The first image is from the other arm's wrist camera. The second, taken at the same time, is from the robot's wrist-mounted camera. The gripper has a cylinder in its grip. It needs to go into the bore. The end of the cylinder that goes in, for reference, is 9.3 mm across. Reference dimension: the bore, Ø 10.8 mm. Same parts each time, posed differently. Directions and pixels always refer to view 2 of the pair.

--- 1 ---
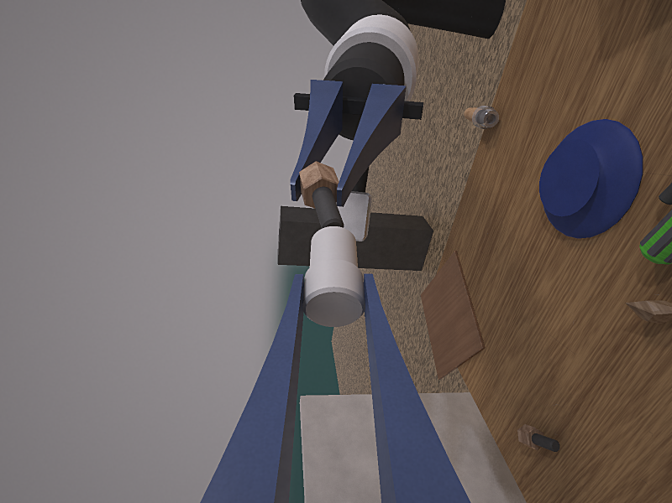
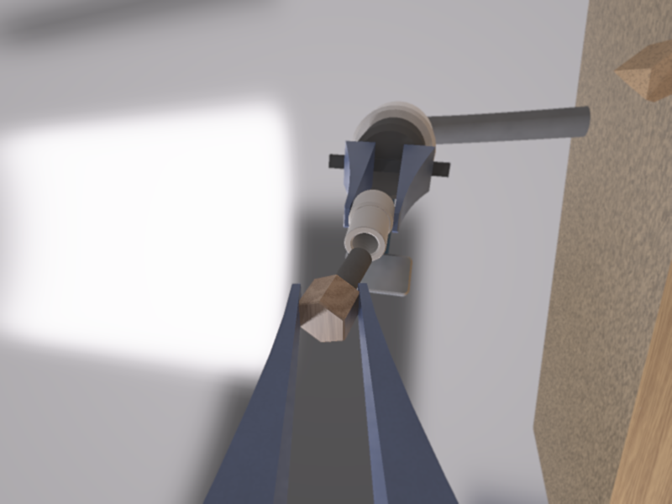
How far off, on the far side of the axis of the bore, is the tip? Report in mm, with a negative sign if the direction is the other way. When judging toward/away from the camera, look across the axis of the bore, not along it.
-2
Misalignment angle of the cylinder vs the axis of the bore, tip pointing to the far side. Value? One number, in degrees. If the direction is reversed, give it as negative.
-4

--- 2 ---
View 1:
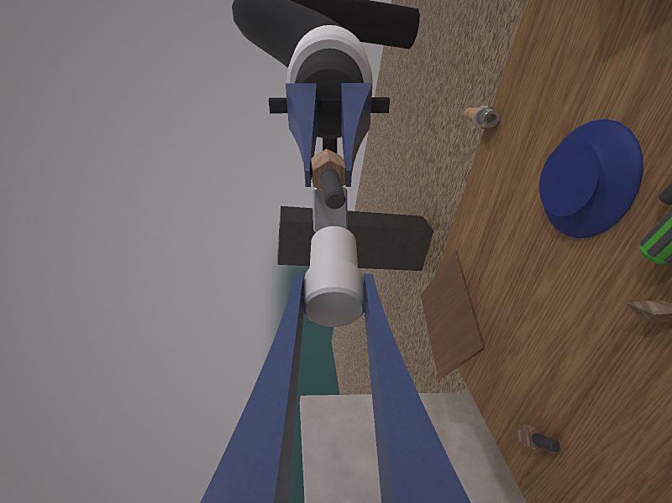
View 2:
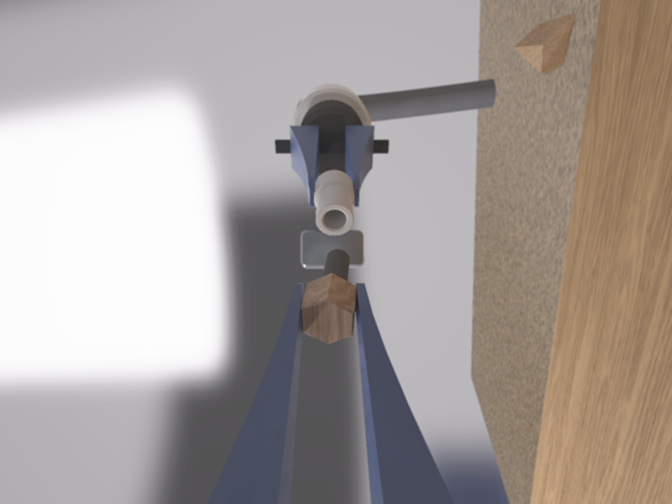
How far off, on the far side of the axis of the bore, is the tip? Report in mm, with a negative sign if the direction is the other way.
-1
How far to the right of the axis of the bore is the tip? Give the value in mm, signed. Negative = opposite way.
1
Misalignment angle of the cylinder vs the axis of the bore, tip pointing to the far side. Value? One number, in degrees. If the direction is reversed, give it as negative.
6

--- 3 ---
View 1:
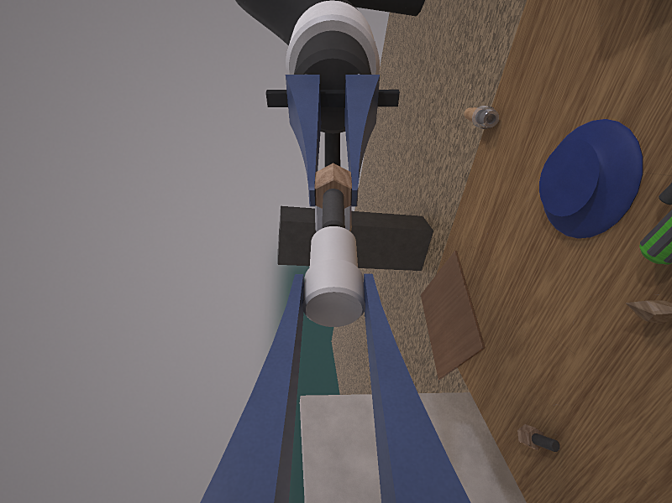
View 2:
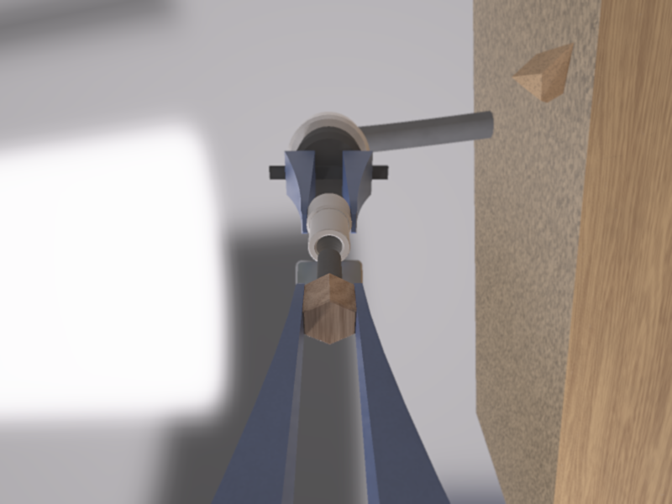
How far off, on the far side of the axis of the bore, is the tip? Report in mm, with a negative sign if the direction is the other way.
0
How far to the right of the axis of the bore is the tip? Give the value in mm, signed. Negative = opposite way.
0
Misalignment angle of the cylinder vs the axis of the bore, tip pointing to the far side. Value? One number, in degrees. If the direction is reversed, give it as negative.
0

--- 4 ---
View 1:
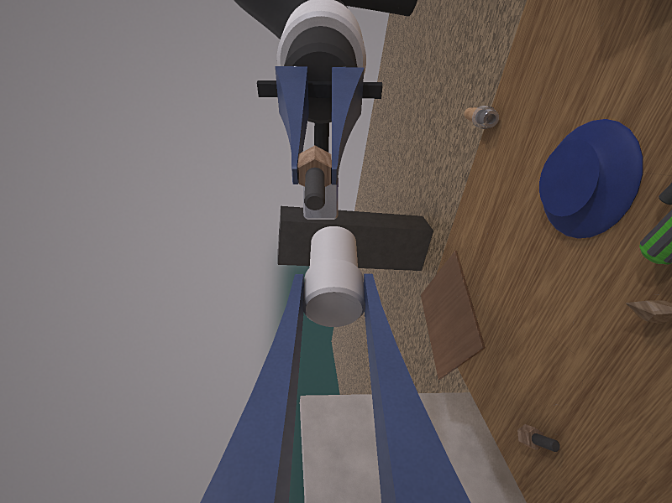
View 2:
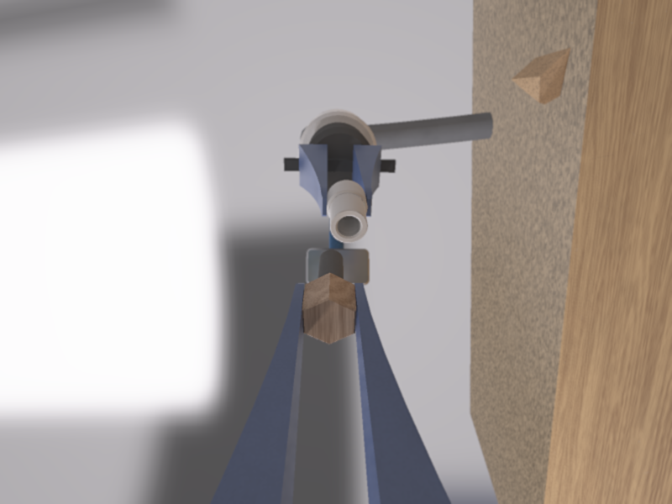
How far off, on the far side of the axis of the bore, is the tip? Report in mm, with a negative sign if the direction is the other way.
-1
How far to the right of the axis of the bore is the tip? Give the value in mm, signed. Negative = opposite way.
-8
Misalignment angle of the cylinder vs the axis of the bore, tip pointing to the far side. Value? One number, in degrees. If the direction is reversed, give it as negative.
2

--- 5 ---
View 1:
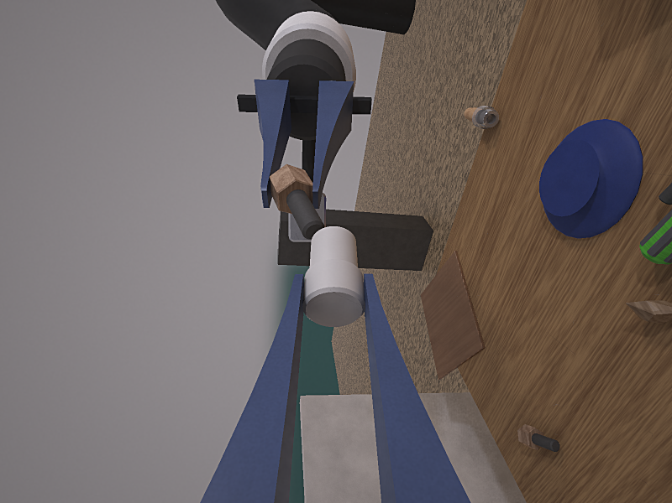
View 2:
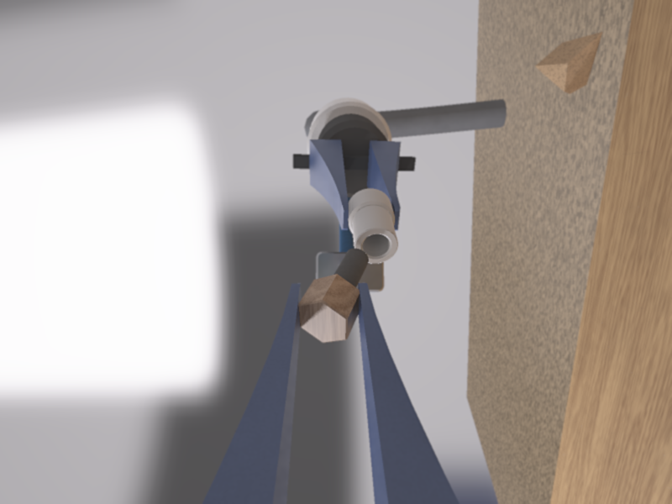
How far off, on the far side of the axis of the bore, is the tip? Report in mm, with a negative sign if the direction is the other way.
1
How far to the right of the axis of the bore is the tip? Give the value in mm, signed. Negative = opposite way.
-8

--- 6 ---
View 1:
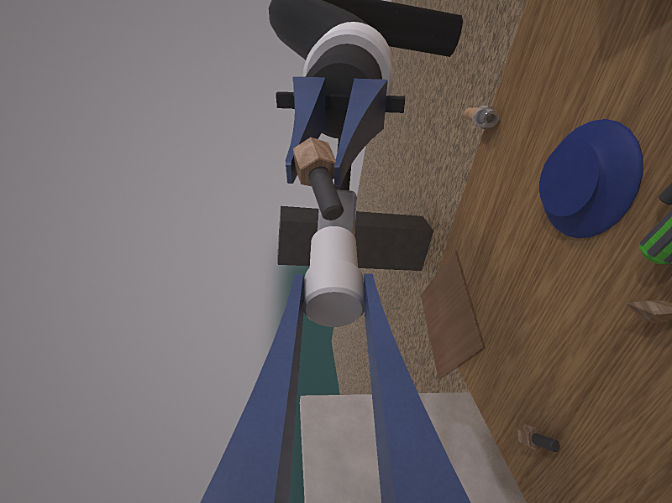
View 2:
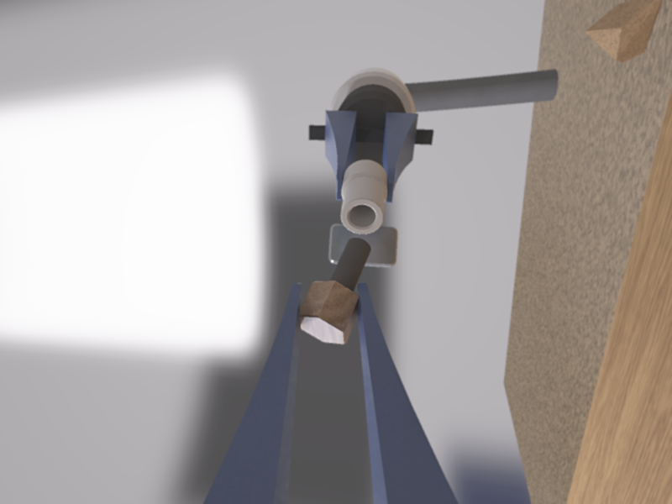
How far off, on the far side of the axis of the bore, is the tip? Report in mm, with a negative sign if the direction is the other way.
2
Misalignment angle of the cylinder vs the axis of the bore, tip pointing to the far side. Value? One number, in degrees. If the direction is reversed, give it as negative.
-16
